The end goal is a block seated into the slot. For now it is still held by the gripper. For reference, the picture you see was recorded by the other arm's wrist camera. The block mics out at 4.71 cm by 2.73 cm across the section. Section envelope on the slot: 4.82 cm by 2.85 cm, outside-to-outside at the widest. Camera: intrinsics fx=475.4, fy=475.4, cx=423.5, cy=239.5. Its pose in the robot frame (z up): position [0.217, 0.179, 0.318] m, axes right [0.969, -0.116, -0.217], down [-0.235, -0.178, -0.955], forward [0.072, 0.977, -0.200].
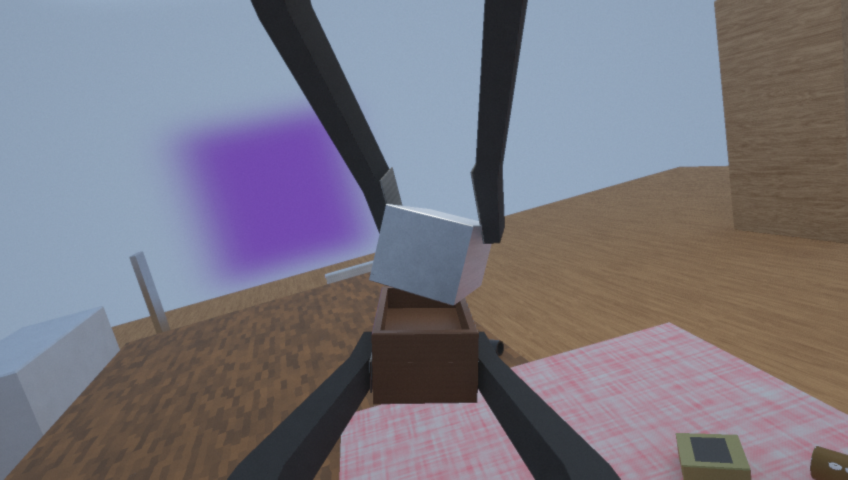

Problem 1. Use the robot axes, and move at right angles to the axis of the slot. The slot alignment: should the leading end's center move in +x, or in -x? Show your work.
Move right ≈ -2.9 mm, along [0.97, -0.12, -0.22]
Move away from the camera ≈ 8.7 mm, along [0.12, 0.99, -0.03]
x: -2.9 × 0.97 + 8.7 × 0.12 = -1.8 mm
So: -x
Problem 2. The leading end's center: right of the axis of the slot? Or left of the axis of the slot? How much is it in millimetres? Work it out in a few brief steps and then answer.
Leading end at (431, 283), slot at (423, 305)
Gap along the axis ≈ 10.9 mm
Pushed straight in, it lands at (431, 313)
Its miss has a component of 8.1 px right
Scale that way ≈ 2.79 px/mm
Offset = 8.1 / 2.79 = 2.9 mm
So: right, 2.9 mm
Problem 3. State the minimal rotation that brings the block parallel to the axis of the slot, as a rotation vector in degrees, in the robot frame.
[3, -14, -1]
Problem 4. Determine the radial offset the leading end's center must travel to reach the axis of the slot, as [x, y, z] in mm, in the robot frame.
[-1.8, 9.0, 0.4]
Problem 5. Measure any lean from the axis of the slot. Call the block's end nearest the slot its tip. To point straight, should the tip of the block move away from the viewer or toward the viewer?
away
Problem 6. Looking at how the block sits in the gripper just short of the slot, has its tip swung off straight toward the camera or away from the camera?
Its tip has swung 5° toward the camera.
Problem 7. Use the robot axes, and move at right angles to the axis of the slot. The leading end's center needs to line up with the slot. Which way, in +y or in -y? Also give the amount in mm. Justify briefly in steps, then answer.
Move right ≈ -2.9 mm, along [0.97, -0.12, -0.22]
Move away from the camera ≈ 8.7 mm, along [0.12, 0.99, -0.03]
y: -2.9 × -0.12 + 8.7 × 0.99 = 9.0 mm
So: +y, 9.0 mm
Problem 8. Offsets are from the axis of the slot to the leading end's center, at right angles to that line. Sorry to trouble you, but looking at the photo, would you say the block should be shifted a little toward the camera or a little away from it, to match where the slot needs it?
away
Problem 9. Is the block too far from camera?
No
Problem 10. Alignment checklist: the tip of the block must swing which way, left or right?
right
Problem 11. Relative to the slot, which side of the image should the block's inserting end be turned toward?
Right
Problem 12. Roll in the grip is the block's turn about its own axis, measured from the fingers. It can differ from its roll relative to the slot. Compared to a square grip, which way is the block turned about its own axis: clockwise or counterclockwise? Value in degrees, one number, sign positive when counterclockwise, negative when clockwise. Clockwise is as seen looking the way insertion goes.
4
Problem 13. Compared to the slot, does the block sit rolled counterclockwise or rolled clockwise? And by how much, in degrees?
clockwise, 19 degrees
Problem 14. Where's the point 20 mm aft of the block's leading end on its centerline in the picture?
(444, 227)
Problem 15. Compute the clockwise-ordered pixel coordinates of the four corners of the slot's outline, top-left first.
(387, 288), (455, 287), (469, 329), (380, 330)
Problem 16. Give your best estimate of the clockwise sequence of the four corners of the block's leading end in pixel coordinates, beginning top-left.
(368, 280), (415, 267), (480, 286), (453, 306)
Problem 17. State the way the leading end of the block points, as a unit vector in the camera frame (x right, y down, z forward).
[-0.23, 0.97, 0.10]
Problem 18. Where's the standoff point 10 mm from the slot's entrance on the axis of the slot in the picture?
(423, 279)
